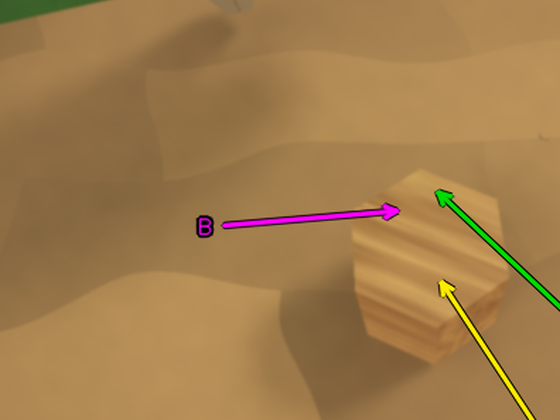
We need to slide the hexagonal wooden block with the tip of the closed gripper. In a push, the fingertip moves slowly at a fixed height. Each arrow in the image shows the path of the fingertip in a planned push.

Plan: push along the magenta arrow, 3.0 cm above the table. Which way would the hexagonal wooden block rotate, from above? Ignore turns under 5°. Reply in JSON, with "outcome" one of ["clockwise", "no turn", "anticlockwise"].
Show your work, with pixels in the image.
The push goes from [224, 225] to [396, 211].
In the image, it goes mostly right.
The center of mass is at [427, 271]. Projected to the push's height, it's at [428, 255].
The push's line passes above the center of mass.
Pushing right, above the center of mass, turns it clockwise.
Answer: {"outcome": "clockwise"}
